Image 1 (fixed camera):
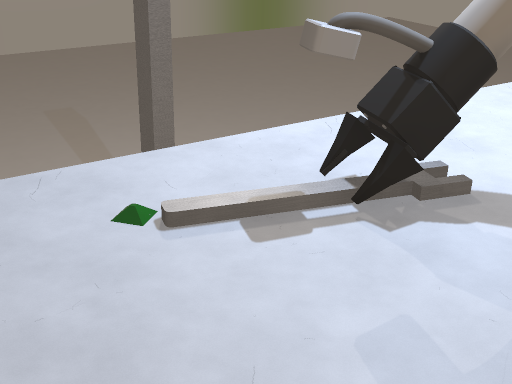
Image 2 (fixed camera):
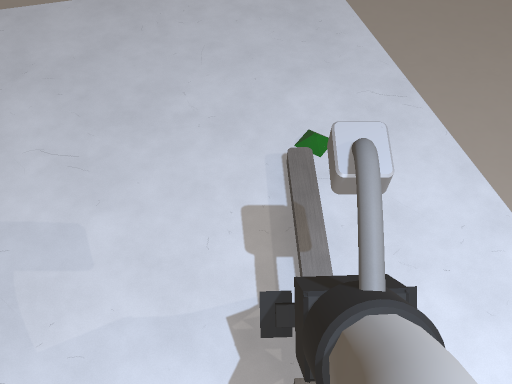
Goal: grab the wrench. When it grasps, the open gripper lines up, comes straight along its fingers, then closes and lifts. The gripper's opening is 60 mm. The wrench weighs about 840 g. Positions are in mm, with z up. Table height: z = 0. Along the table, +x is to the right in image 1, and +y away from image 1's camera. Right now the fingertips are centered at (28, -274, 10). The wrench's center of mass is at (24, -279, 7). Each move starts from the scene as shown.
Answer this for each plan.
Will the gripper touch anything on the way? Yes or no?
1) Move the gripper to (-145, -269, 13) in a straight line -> Yes
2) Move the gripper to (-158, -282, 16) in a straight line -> Yes
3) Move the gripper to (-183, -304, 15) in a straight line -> Yes
